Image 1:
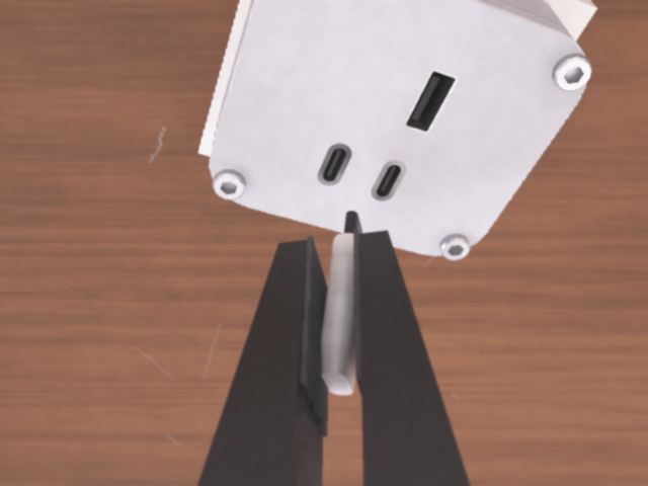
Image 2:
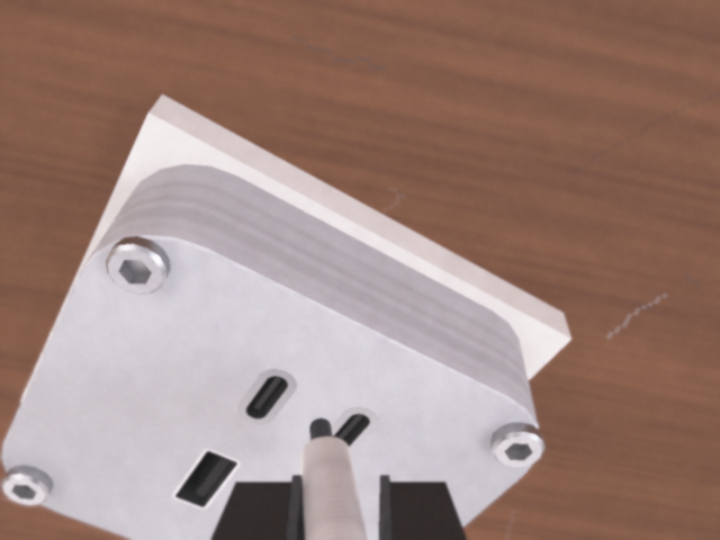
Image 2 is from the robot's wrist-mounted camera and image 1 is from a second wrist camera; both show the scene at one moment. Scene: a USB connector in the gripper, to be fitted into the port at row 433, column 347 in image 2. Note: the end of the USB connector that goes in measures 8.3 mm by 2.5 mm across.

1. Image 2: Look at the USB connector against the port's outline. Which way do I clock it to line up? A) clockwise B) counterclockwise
A

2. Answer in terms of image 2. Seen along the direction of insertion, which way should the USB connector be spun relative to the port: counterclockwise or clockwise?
It should be spun clockwise.

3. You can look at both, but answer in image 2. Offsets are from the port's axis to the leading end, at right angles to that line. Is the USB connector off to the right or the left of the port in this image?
The left

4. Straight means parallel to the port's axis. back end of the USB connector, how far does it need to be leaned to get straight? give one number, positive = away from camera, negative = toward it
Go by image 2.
+15°

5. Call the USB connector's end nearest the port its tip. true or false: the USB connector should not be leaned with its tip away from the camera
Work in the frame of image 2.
true

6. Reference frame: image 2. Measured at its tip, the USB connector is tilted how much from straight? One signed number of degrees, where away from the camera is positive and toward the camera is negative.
+15°

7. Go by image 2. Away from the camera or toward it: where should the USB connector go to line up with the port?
Away from it

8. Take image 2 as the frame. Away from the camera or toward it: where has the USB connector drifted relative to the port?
Toward it

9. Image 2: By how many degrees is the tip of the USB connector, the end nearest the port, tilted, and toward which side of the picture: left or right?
9° to the left

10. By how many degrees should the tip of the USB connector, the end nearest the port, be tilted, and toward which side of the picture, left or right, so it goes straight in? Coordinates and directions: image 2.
9° to the right

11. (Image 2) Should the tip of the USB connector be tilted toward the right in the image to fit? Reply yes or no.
yes
